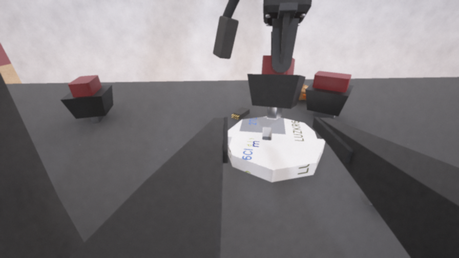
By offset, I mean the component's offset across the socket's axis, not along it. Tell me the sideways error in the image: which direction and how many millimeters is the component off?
Right, 7 mm
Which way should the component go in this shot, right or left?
It should go left.
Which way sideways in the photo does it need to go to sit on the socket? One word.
left
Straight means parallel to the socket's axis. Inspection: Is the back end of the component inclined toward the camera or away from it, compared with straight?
The back end is inclined 16° away from the camera.
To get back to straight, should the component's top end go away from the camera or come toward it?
Toward
